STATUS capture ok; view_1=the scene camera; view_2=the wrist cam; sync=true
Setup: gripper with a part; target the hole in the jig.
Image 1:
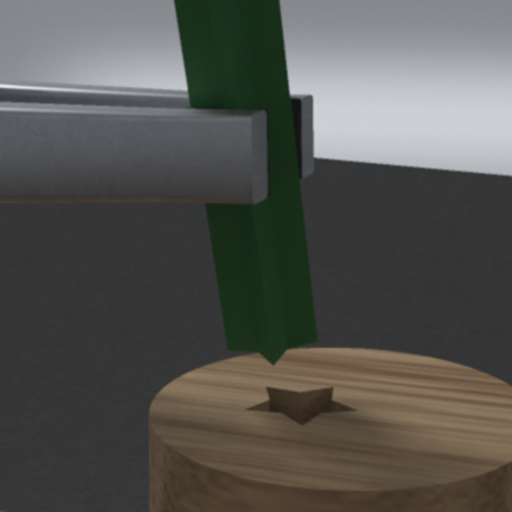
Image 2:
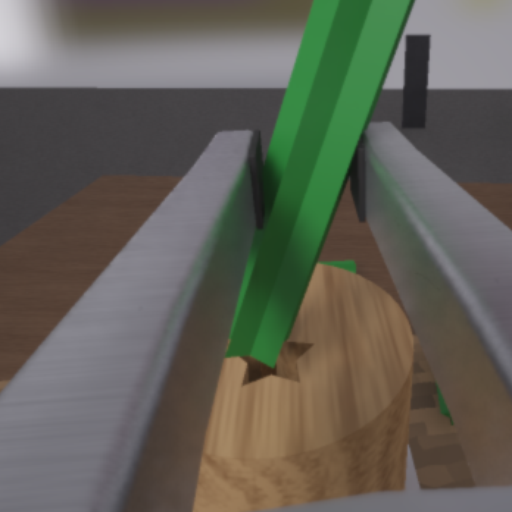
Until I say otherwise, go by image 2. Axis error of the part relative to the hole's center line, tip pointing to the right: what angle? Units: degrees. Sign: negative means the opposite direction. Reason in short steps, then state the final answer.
Tip at (251, 341)
50 mm back along its center line: (305, 182)
If it were straight, that would be at (235, 174)
The difference has a component of 68.4 px to the right
At about 4.17 px/mm, that's 68.4 / 4.17 = 16.4 mm
Its rear end leans asin(16.4 / 50) = 19° that way, so its tip points to the left
=> -19
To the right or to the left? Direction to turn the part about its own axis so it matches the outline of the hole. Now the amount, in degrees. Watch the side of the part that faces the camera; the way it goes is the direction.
0°
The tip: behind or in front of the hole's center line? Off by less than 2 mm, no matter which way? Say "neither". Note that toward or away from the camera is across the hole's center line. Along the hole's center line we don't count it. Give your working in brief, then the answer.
Image 2: tip at (251, 341), hole at (272, 356)
Image 1: tip at (272, 339), hole at (300, 403)
Let g be the gap along the axis, d the offset away from image 2's camera, and s the offset to the right in image 2
s ≈ -5.7 mm
In image 2 it looks 4.5 mm out along the axis: 0.75 g + 0.66 d + 0.02 s = 4.5
In image 1 it looks -6.8 mm across the axis (right is positive): 0.98 d - 0.18 s = -6.8
Solving: g = 13.2 mm, d = -8.0 mm
=> In front
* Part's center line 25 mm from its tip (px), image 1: (261, 251)
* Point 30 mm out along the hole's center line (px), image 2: (266, 271)
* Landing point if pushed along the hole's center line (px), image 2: (254, 378)
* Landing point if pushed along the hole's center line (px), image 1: (272, 392)
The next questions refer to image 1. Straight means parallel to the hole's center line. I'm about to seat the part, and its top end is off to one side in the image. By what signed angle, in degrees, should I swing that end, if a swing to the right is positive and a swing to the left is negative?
6°
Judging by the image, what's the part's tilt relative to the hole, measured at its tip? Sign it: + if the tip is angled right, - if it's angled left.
6°
